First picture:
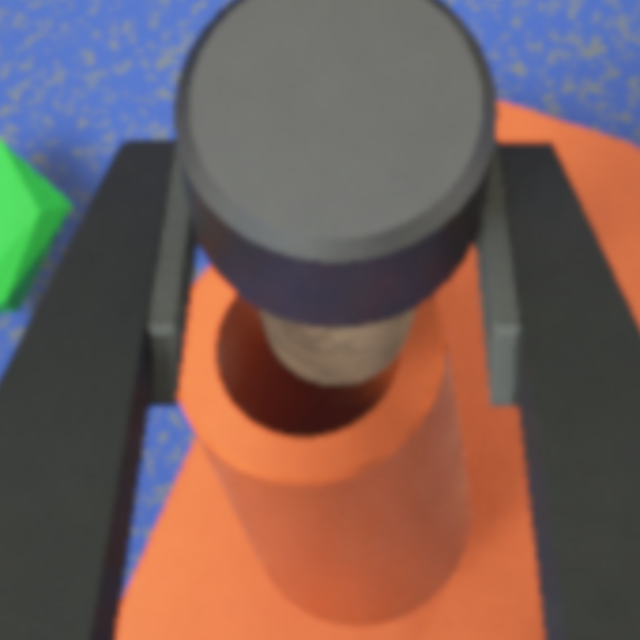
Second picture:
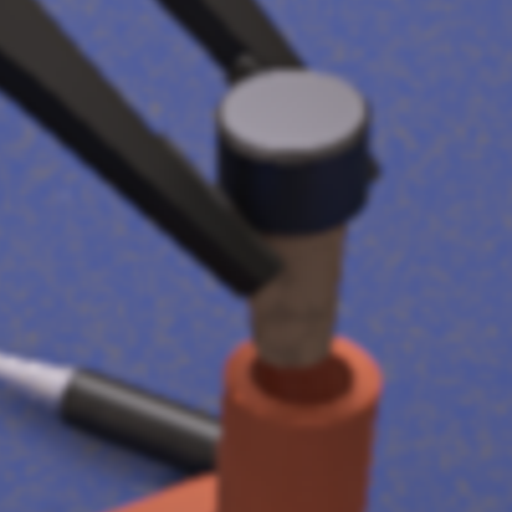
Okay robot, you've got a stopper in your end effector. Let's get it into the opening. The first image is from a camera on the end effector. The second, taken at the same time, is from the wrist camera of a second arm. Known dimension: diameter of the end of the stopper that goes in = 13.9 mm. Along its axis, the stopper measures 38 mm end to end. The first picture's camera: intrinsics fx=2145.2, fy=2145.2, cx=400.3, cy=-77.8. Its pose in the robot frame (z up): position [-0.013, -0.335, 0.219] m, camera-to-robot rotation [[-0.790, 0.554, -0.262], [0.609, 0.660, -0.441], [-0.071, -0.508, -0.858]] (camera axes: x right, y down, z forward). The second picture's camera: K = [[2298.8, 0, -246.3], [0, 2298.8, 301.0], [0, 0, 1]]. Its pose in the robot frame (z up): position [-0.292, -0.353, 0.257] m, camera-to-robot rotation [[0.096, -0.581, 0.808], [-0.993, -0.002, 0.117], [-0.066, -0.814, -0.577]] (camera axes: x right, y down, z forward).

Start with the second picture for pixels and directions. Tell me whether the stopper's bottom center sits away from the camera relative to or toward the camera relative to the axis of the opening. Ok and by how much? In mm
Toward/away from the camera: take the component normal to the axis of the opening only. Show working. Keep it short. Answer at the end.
The second picture: bottom at (292, 340), opening at (302, 374)
The first picture: bottom at (338, 312), opening at (308, 346)
Let g be the gap along the axis, d the offset away from the second picture's camera, and s the offset to the right in the second picture
s ≈ -1.6 mm
In the second picture it looks 4.4 mm out along the axis: 0.8 g + 0.6 d = 4.4
In the first picture it looks 2.9 mm across the axis (right is positive): -0.98 d - 0.19 s = 2.9
Solving: g = 7.5 mm, d = -2.6 mm
Final answer: 2.6 mm toward
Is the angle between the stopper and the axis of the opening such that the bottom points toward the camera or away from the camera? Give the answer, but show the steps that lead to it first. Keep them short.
If it were straight, the stopper would be seen about 54° from end-on
It's seen about 50° from end-on
Its top leans 54 - 50 = 4° toward the camera, so its bottom points away from the camera
Final answer: Away
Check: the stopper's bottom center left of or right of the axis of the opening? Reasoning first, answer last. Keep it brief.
Bottom at (292, 340), opening at (302, 374)
Gap along the axis ≈ 7.5 mm
Pushed straight in, it lands at (289, 384)
Its miss has a component of 12.1 px left
Scale that way ≈ 7.44 px/mm
Offset = 12.1 / 7.44 = 1.6 mm
Final answer: Left
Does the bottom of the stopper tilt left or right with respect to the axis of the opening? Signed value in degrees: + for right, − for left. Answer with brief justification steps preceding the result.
Bottom at (292, 340)
30 mm back along its center line: (292, 161)
If it were straight, that would be at (308, 152)
The difference has a component of 15.6 px left
At about 8.01 px/mm, that's 15.6 / 8.01 = 1.9 mm
Its top leans asin(1.9 / 30) = 4° that way, so its bottom points right
Final answer: +4
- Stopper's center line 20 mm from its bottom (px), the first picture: (337, 213)
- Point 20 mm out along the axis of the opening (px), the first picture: (277, 249)
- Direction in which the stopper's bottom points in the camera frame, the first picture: [-0.02, 0.49, 0.87]
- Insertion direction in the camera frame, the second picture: [0.07, 0.81, 0.58]
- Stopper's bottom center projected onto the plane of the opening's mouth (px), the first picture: (347, 346)
